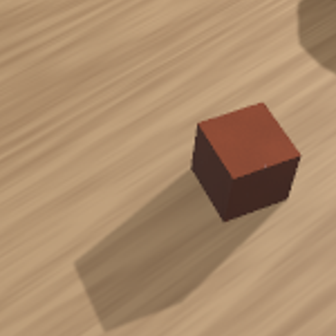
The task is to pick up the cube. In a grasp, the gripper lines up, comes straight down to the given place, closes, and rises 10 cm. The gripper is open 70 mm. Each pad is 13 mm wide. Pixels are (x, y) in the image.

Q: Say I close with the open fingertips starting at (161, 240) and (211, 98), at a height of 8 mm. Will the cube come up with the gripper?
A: No.
